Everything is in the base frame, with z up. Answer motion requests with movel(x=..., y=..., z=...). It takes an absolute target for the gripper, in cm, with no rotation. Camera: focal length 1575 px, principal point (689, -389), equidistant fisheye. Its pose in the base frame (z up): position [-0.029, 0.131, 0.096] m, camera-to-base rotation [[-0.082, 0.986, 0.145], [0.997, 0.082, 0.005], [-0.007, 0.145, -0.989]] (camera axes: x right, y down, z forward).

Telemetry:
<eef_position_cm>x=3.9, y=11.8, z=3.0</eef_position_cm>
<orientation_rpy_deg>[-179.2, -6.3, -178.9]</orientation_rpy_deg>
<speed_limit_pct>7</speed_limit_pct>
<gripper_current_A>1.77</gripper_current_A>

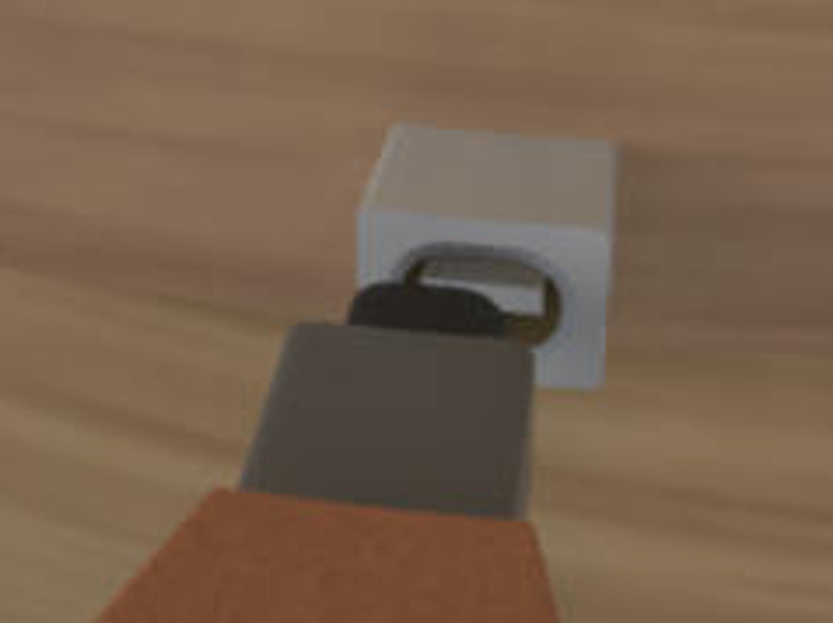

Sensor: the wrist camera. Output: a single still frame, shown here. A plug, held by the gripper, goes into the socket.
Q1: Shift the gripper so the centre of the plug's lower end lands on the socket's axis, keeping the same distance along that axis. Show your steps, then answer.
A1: Now at x=3.9, y=11.8, z=3.0
Move by x=0.1, y=0.3, z=0.0
x: 3.9 + 0.1 = 4.0
y: 11.8 + 0.3 = 12.1
z: 3.0 + 0.0 = 3.0
Final answer: movel(x=4.0, y=12.1, z=3.0)
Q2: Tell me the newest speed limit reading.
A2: 7%
